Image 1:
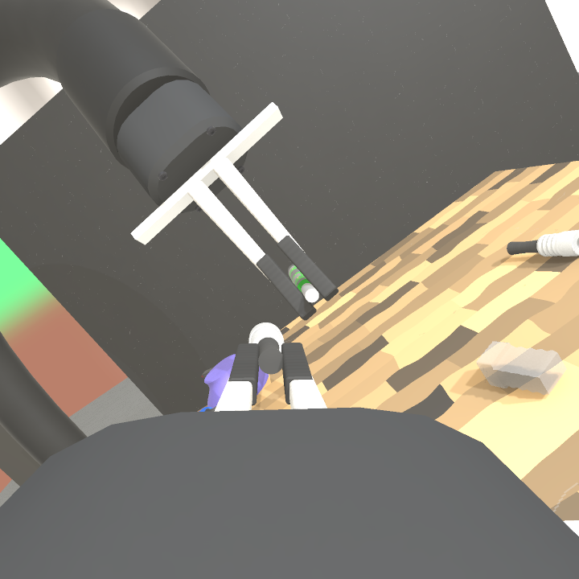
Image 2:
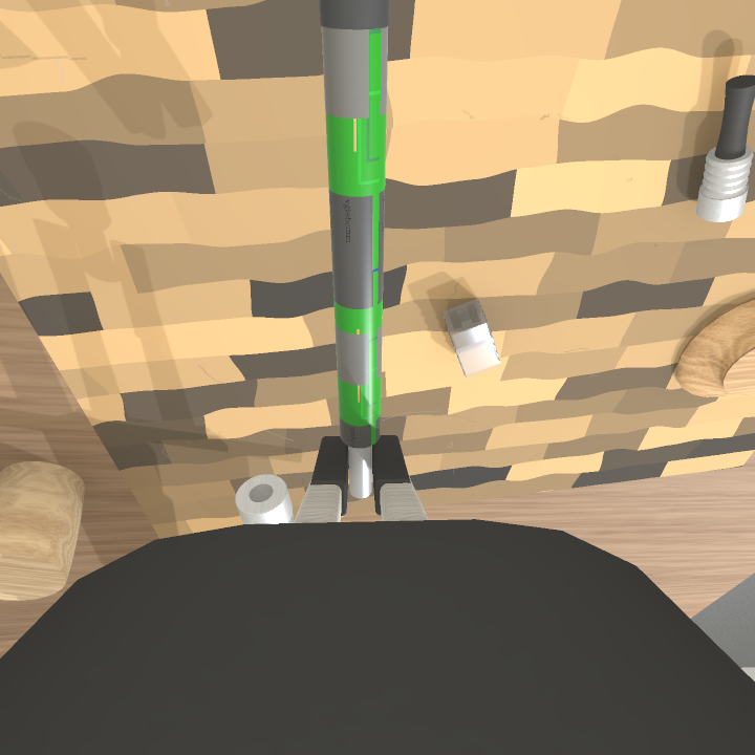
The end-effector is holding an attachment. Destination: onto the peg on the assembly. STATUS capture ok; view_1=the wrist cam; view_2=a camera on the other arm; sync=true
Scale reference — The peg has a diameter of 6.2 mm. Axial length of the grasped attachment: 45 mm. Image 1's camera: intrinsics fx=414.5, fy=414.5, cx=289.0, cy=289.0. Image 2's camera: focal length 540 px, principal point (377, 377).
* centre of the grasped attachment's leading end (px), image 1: (265, 338)
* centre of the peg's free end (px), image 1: (312, 295)
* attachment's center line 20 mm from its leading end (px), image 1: (267, 347)
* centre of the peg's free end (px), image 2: (360, 489)
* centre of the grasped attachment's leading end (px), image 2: (261, 492)
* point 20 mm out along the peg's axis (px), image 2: (361, 532)
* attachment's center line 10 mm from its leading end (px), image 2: (268, 515)
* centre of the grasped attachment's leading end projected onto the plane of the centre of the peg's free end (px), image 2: (260, 490)
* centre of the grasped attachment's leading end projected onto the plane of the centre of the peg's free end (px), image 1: (265, 338)
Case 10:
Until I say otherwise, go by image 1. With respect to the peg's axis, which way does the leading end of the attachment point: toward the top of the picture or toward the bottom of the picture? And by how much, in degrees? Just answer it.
down, 5 degrees
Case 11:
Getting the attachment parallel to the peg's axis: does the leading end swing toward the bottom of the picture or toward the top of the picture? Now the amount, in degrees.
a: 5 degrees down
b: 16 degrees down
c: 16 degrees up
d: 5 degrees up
d
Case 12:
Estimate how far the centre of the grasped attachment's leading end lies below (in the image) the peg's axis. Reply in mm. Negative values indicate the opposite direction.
19
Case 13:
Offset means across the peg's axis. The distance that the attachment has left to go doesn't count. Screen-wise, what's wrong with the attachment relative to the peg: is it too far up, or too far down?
It's too far down on the screen.
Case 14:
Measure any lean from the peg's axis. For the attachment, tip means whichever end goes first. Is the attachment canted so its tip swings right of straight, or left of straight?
Left
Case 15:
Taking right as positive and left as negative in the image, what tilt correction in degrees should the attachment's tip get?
3°
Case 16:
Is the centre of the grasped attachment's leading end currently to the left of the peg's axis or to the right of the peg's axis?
left
